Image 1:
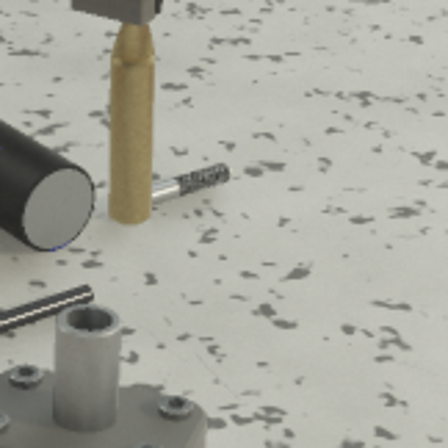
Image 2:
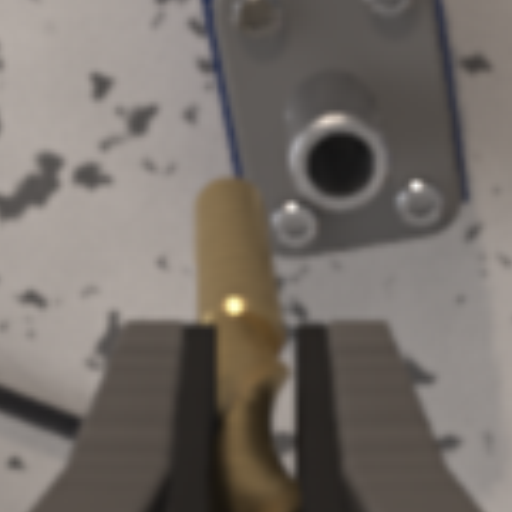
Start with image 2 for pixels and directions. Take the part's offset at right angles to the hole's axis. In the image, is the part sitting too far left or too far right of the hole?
Left
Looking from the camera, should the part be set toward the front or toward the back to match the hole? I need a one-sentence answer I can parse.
It should be set toward the back.
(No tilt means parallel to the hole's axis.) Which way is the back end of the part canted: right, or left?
It's canted right.
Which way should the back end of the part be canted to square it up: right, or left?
It should be canted left.
